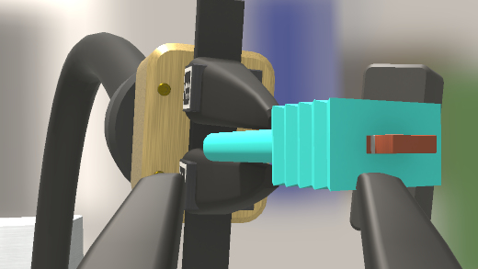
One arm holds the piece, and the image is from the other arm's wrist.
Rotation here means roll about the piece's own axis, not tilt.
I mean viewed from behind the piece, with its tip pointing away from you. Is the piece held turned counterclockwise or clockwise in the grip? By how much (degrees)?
2 degrees clockwise
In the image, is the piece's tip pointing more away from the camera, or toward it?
toward
